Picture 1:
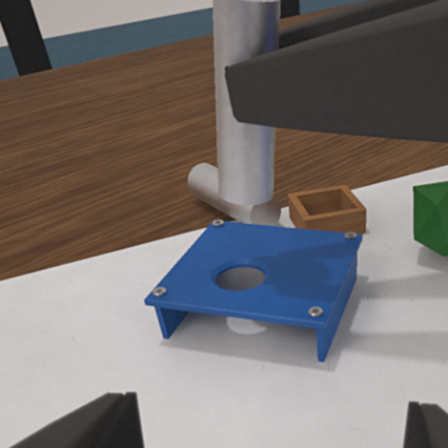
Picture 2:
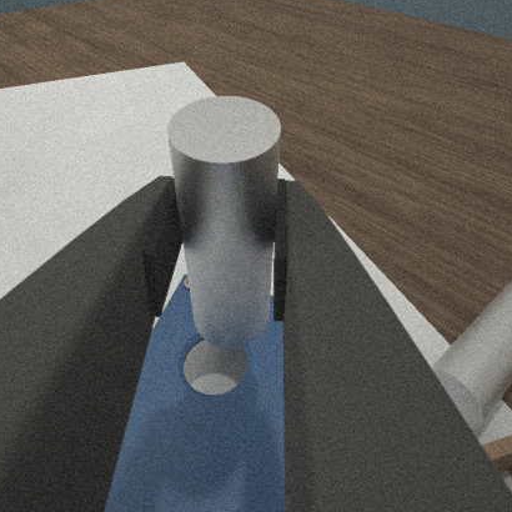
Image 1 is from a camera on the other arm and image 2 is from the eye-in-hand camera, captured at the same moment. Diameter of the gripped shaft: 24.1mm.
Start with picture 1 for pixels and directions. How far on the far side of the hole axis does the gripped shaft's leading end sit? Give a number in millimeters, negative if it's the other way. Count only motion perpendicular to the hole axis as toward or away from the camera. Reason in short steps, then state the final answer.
Picture 1: leading end at (245, 193), hole at (240, 274)
Picture 2: leading end at (231, 311), hole at (215, 360)
Let g be the gap along the axis, d the offset away from picture 1's camera, and s the offset to the right in picture 1
s ≈ 7.8 mm
In picture 1 it looks 34.8 mm out along the axis: 0.86 g + 0.52 d - 0.01 s = 34.8
In picture 2 it looks 6.0 mm across the axis (right is positive): 1.0 d = 6.0
Solving: g = 36.9 mm, d = 6.0 mm
So: 6.0
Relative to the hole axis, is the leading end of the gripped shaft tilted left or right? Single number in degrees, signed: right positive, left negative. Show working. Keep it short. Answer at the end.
Leading end at (245, 193)
50 mm back along its center line: (246, 68)
If it were straight, that would be at (230, 68)
The difference has a component of 16.0 px right
At about 2.61 px/mm, that's 16.0 / 2.61 = 6.1 mm
Its tail end leans asin(6.1 / 50) = 7° that way, so its leading end points left
So: -7
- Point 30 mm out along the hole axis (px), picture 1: (231, 215)
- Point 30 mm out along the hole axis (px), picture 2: (212, 308)
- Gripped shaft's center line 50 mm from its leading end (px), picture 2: (227, 202)
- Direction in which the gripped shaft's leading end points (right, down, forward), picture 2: [-0.03, 0.77, 0.63]
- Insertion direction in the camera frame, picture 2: [-0.02, 0.84, 0.53]
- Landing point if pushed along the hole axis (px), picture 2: (233, 377)
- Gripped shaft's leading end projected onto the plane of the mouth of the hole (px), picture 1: (255, 266)
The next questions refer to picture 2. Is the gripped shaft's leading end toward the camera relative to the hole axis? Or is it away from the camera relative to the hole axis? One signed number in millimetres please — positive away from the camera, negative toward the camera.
-7.6
